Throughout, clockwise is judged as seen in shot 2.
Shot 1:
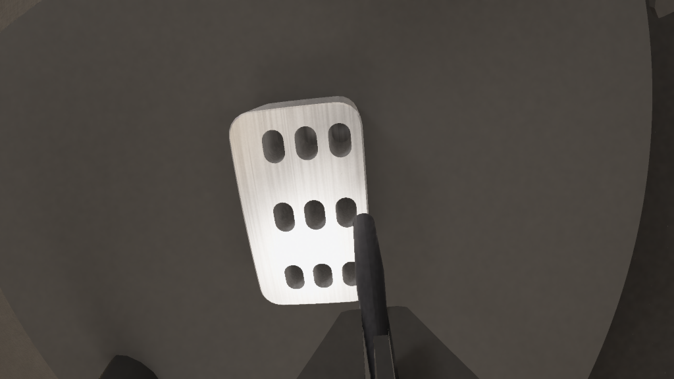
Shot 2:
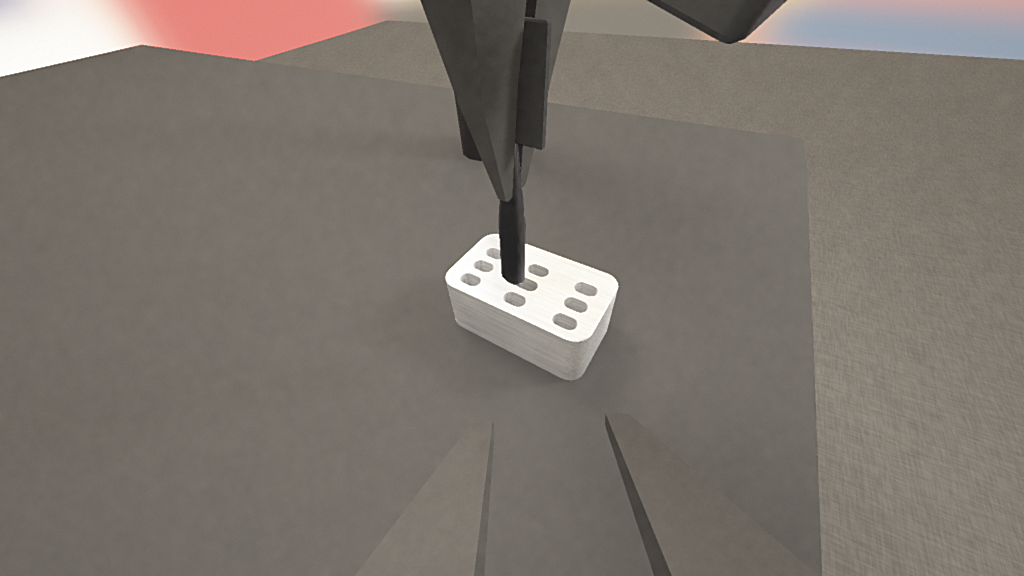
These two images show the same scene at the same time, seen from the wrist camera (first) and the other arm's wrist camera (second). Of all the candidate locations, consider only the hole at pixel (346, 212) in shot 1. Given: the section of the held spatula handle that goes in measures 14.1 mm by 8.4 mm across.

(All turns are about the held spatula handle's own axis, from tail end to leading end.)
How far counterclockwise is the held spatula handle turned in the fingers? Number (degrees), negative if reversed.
0
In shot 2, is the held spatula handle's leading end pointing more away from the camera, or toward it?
away
